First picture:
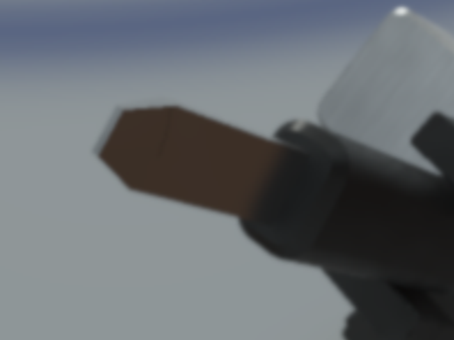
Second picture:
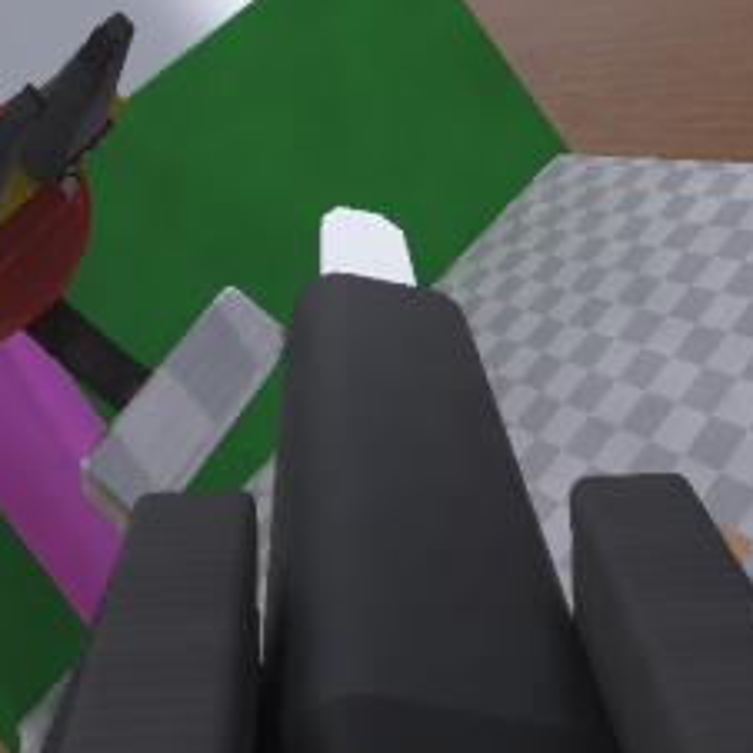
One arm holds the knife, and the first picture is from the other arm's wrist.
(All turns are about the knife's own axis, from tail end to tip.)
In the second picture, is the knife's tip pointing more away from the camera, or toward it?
Away

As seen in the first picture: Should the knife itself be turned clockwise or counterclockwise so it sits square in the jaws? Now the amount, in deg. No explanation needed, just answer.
Clockwise, 13°

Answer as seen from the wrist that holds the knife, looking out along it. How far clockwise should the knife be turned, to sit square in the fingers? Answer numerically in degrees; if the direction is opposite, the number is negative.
-13
